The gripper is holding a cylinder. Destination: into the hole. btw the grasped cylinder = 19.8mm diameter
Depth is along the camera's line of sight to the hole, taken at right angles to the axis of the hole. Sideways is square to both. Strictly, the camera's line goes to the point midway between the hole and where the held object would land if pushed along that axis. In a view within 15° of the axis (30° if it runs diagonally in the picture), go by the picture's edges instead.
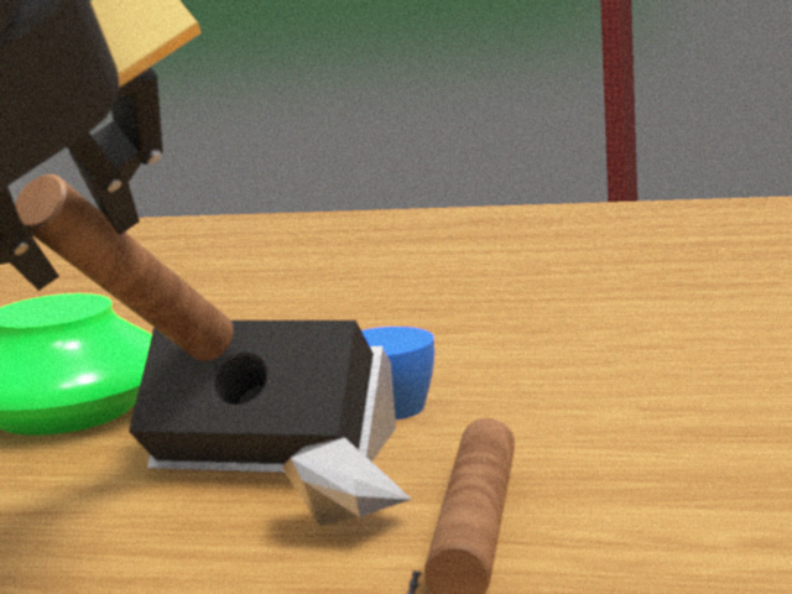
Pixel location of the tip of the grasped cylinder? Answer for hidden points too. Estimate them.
(211, 337)
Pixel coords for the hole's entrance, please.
(239, 378)
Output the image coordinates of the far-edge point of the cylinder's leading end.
(201, 323)
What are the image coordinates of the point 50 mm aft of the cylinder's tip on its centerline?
(138, 280)
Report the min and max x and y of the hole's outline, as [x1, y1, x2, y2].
[213, 354, 265, 403]
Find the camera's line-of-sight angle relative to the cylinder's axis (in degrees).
40.1°
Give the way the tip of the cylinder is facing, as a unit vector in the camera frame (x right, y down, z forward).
[0.40, 0.42, 0.81]
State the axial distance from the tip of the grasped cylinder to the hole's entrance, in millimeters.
3.6 mm
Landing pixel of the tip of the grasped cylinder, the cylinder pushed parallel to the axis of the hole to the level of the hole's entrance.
(214, 342)
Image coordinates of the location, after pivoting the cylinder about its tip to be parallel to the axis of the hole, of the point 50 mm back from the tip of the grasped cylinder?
(162, 270)
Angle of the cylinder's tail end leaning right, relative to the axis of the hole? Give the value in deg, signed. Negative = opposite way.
-9.9
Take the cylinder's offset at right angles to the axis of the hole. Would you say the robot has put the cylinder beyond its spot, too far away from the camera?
Yes
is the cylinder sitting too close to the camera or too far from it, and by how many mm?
too far from the camera, 20.0 mm
